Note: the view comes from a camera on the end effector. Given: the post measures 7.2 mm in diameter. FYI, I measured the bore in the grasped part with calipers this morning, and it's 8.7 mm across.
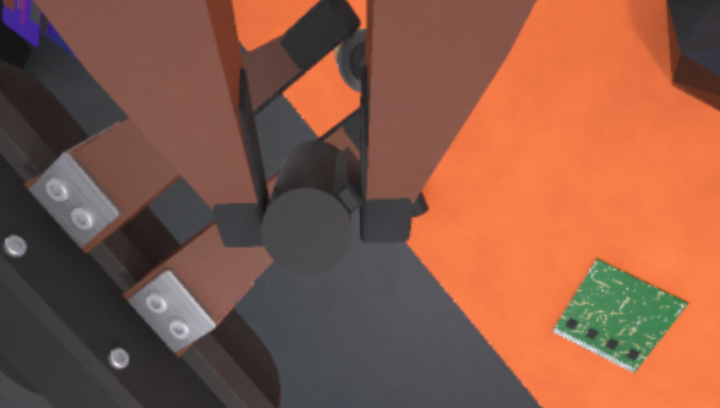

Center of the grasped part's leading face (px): (316, 176)
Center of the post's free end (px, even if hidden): (372, 64)
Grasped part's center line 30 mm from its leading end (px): (307, 231)
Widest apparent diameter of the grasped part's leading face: 72 px
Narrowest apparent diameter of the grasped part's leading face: 70 px
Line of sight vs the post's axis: 4 degrees
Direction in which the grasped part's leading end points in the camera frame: [0.01, -0.46, 0.89]
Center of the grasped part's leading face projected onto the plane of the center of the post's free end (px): (316, 175)
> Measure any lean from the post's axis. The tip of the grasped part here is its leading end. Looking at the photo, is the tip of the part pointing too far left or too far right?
It's pointing too far right.
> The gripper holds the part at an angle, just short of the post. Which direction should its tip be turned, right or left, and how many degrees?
Left, 2 degrees
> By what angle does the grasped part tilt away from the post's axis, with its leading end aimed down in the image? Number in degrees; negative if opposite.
-4
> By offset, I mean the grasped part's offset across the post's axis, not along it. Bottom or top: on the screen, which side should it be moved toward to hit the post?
top
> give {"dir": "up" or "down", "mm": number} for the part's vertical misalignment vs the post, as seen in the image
{"dir": "down", "mm": 18.2}
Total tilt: 4 degrees
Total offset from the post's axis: 20.6 mm
